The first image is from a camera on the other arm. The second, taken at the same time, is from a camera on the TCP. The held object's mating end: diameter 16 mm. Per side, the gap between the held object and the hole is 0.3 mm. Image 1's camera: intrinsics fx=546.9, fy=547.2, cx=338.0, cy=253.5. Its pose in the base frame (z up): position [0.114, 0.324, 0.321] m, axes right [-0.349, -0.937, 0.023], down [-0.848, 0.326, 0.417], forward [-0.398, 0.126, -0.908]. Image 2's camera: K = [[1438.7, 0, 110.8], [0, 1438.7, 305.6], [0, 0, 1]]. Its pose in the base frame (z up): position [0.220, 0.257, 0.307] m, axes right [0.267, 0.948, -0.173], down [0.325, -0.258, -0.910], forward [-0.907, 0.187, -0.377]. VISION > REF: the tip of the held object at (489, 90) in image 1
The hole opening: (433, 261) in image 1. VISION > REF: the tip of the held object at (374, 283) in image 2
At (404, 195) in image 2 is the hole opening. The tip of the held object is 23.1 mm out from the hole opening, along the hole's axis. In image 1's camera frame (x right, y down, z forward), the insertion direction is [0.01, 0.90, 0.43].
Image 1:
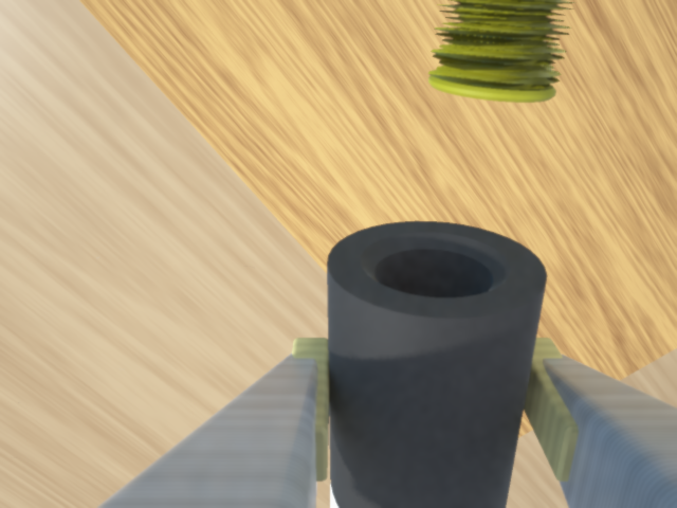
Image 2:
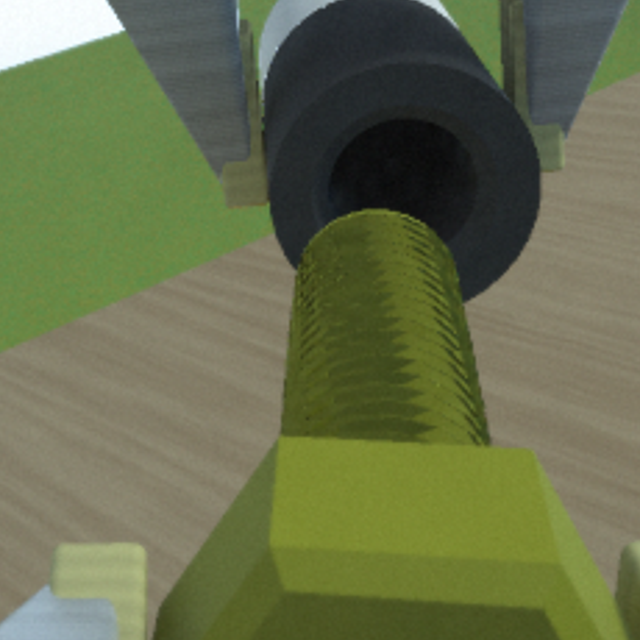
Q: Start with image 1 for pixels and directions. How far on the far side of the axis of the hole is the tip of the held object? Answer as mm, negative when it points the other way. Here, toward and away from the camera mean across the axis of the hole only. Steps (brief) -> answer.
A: Image 1: tip at (489, 90), hole at (433, 261)
Image 2: tip at (374, 283), hole at (404, 195)
Let g be the gap along the axis, d the offset away from image 1's camera, and s the offset to the right in image 1
s ≈ 5.1 mm
In image 1 it looks 21.6 mm out along the axis: 0.9 g + 0.44 d - 0.02 s = 21.6
In image 2 it looks 7.1 mm out along the axis: 0.33 g + 0.84 d - 0.43 s = 7.1
Solving: g = 23.2 mm, d = 2.0 mm
Answer: 2.0

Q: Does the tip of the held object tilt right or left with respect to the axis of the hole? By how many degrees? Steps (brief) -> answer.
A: Tip at (489, 90)
10 mm back along its center line: (506, 1)
If it were straight, that would be at (499, 1)
The difference has a component of 6.4 px right
At about 8.94 px/mm, that's 6.4 / 8.94 = 0.7 mm
Its tail end leans asin(0.7 / 10) = 4° that way, so its tip points left
Answer: 4° left
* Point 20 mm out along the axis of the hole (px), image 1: (445, 117)
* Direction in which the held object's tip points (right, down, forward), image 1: [-0.07, 0.90, 0.44]
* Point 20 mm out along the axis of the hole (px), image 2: (426, 257)
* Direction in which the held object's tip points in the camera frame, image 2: [0.15, -0.38, 0.91]
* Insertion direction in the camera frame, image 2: [0.08, -0.38, 0.92]
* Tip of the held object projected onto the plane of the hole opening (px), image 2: (356, 208)
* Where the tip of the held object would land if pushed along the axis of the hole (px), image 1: (471, 258)

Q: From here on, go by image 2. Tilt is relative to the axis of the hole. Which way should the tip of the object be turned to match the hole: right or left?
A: Left

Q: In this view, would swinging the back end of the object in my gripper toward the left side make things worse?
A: Yes
